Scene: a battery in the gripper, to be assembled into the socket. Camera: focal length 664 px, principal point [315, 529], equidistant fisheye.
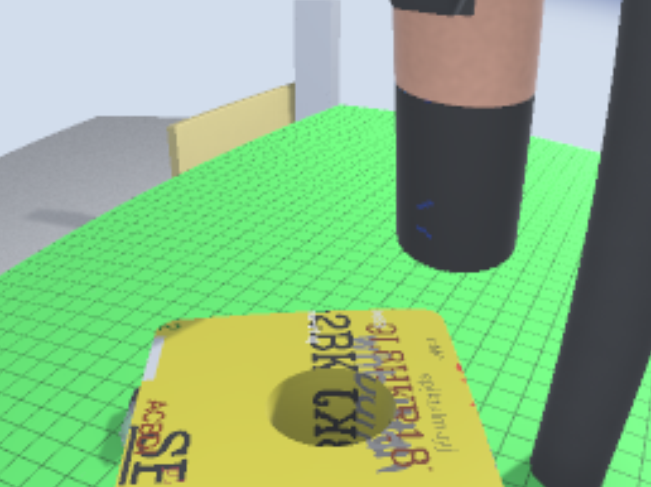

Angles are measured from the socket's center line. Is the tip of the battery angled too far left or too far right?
Too far right
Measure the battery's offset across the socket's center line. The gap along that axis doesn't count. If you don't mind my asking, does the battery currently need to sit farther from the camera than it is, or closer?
closer
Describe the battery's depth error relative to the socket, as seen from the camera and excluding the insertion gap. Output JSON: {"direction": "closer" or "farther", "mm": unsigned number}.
{"direction": "farther", "mm": 3.7}
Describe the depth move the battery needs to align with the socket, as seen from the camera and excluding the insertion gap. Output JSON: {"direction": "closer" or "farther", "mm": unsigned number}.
{"direction": "closer", "mm": 3.7}
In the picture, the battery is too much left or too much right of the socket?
Too much right
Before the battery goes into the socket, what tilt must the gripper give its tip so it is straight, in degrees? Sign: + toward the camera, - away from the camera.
+12°
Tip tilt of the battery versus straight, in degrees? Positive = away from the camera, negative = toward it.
+12°
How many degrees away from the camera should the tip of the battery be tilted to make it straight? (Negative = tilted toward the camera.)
-12°
